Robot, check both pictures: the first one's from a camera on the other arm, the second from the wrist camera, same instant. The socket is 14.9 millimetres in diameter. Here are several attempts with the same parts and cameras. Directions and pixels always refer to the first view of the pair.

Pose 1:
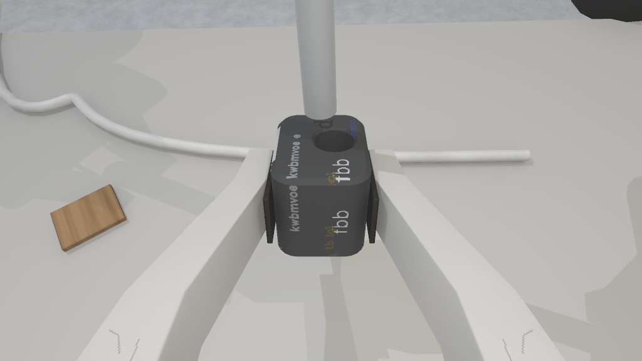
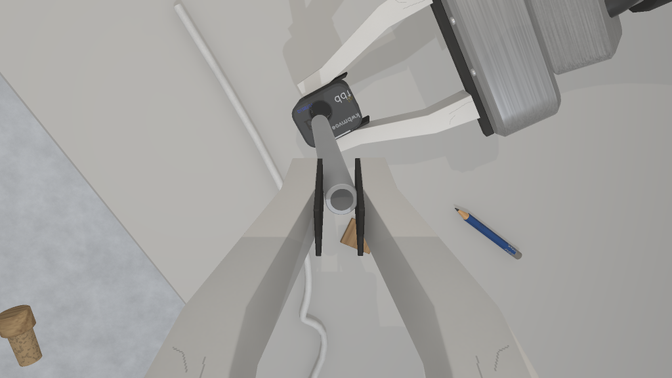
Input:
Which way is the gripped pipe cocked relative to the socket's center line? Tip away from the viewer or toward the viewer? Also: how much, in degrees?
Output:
away, 5 degrees
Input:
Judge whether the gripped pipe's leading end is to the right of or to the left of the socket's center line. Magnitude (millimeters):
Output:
left, 5 mm
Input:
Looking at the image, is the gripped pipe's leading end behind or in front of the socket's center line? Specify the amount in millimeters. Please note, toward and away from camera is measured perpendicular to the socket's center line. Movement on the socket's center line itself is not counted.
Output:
behind, 3 mm
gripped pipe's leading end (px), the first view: (320, 110)

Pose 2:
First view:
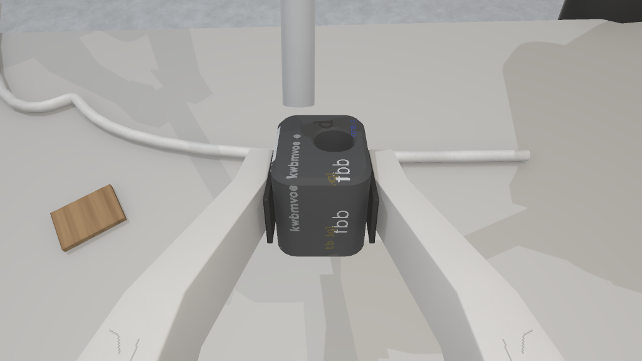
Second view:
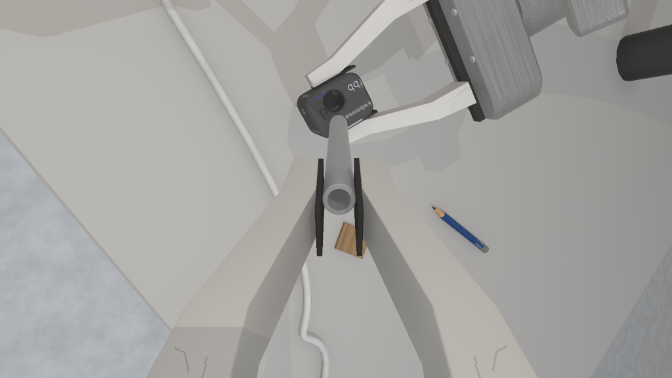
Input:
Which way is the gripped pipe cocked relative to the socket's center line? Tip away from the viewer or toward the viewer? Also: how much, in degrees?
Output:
toward, 17 degrees
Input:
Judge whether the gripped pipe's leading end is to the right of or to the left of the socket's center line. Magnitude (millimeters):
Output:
left, 13 mm
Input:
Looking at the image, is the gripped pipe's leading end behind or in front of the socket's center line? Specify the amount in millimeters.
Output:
behind, 7 mm
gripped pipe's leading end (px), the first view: (298, 104)
